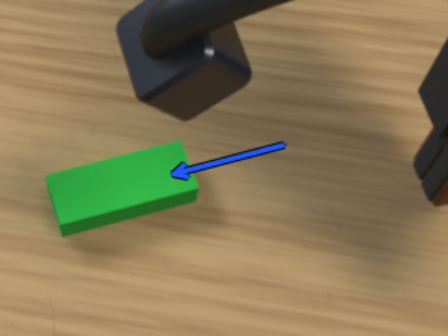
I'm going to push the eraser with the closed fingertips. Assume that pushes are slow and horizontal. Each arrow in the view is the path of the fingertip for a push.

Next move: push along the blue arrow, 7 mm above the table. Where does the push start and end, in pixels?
From (283, 145) to (173, 173)

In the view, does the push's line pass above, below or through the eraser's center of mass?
Through it

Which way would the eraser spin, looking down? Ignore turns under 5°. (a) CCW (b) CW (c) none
c
